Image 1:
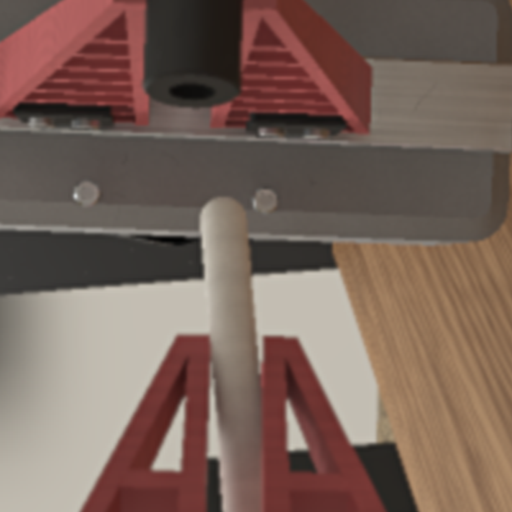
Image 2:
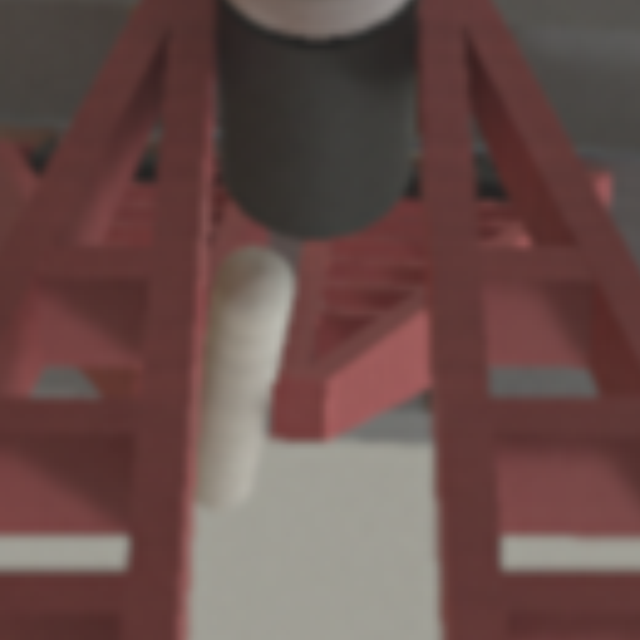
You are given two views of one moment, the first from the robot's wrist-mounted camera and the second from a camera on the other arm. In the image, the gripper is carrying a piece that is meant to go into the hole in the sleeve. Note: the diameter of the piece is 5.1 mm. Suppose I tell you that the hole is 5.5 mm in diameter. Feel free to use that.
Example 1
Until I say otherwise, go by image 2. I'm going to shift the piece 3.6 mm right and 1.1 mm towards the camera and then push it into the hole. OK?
No. Swing the piece's back end 5.0° right and 8.3° towards the camera, pivoting on its tip. Then make that move, and slide it straight in.
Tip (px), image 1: [221, 199]
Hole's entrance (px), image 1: [192, 92]
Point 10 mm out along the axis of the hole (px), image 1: [189, 174]
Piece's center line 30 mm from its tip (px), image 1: [243, 458]
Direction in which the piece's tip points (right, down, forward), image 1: [-0.08, -0.92, 0.38]
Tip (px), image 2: [256, 270]
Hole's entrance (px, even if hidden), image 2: [315, 164]
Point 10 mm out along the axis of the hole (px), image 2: [314, 256]
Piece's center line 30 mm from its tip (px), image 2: [225, 443]
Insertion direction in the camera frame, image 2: [0.01, -0.65, -0.76]
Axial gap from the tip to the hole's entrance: 13.1 mm
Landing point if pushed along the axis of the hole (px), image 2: [254, 150]
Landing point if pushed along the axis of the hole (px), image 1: [224, 90]
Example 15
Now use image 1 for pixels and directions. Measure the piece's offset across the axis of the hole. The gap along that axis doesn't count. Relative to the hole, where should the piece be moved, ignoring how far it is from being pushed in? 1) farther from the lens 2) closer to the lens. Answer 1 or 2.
1
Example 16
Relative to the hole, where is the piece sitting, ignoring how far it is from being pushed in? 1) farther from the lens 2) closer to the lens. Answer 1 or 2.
2
